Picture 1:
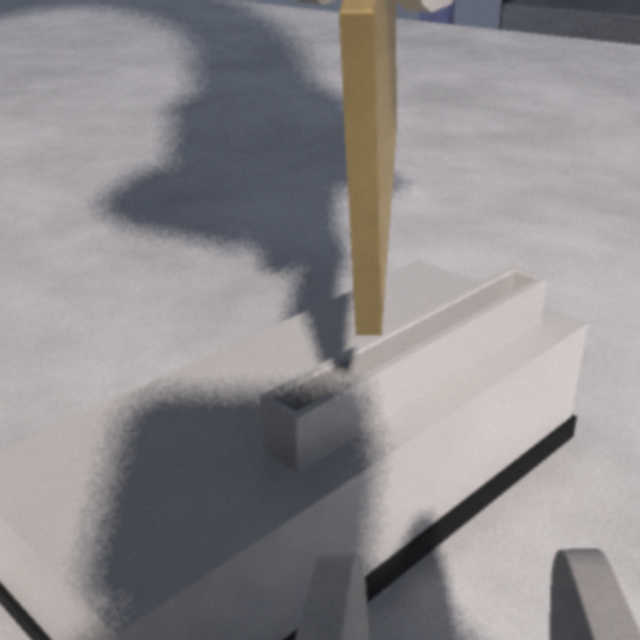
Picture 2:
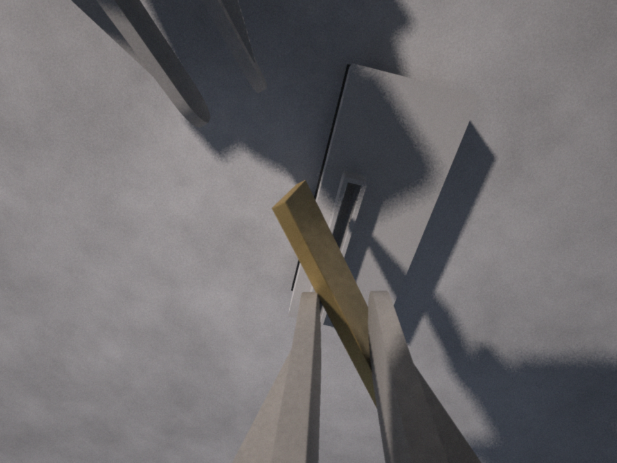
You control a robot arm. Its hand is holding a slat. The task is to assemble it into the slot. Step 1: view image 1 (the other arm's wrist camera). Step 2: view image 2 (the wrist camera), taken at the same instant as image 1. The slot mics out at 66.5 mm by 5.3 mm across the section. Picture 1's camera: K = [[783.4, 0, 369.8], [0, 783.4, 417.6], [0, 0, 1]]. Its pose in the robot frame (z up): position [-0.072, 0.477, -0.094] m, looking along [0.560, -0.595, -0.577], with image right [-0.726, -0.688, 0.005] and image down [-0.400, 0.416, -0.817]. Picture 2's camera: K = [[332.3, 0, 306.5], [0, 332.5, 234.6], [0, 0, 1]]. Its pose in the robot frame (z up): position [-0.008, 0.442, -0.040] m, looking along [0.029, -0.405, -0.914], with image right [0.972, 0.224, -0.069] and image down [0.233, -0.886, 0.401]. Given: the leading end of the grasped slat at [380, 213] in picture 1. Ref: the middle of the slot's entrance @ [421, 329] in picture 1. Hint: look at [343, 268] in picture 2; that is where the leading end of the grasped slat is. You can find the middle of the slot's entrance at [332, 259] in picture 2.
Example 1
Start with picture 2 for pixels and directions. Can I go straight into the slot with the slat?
No. Tilt the slat's rear end 8° further from the camera, pivoting on its leading end. Twist it 40° clockwise, as seen from its rear end. Shift the slat 0.0042 m to the left and 0.0094 m further from the camera. Then guide it straight in.
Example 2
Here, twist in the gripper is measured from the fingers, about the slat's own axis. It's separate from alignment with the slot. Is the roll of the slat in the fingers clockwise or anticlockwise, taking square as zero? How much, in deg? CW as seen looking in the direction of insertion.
24° anticlockwise
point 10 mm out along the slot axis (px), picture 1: [424, 279]
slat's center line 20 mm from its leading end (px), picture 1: [377, 84]
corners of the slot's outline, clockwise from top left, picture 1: [273, 396], [514, 270], [536, 277], [296, 409]
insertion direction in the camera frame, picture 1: [-0.01, 0.82, 0.58]
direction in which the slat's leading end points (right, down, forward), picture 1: [0.03, 0.73, 0.68]
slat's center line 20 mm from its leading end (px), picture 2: [343, 294]
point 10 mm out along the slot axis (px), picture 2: [332, 271]
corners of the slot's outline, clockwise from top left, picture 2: [347, 182], [361, 185], [319, 323], [308, 320]
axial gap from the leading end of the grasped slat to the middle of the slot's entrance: 0.0243 m
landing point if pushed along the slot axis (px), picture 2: [341, 238]
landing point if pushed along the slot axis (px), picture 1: [378, 347]
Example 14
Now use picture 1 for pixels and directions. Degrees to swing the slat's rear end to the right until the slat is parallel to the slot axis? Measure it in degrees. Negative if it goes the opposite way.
+2
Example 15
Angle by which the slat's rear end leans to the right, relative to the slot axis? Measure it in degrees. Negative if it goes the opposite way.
-2
